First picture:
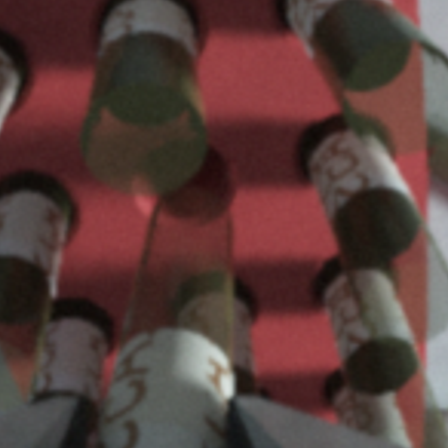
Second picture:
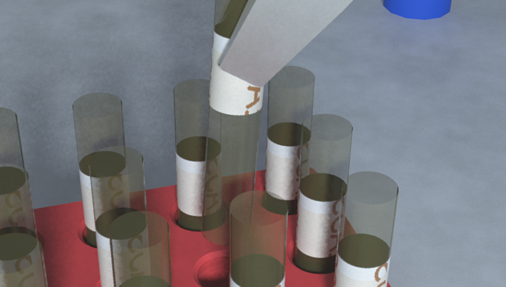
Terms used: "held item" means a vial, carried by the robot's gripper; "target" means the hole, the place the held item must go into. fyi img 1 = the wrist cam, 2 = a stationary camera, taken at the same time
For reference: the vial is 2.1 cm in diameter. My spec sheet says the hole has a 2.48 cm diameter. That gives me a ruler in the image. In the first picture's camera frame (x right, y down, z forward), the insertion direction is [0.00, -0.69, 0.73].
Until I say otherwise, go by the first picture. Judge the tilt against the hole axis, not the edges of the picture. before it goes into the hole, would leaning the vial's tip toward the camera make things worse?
no

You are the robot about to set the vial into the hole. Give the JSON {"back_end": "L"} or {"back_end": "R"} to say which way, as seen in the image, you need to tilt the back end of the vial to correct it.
{"back_end": "R"}
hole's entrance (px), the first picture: x=184, y=183
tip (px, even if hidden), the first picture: x=191, y=224
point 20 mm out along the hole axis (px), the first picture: x=187, y=220
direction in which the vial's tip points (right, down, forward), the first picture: [0.09, -0.63, 0.77]
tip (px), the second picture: x=225, y=233
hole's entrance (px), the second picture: x=225, y=271
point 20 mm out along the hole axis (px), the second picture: x=225, y=235
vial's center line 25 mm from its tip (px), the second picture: x=229, y=182
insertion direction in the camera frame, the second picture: [-0.02, 0.84, 0.55]
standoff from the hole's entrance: 22.3 mm
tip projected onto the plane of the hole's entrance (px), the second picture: x=225, y=272
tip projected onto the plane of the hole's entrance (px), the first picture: x=188, y=183

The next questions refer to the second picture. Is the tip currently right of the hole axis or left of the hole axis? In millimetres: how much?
0.2 mm right

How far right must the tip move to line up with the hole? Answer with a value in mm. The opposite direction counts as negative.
-0.2
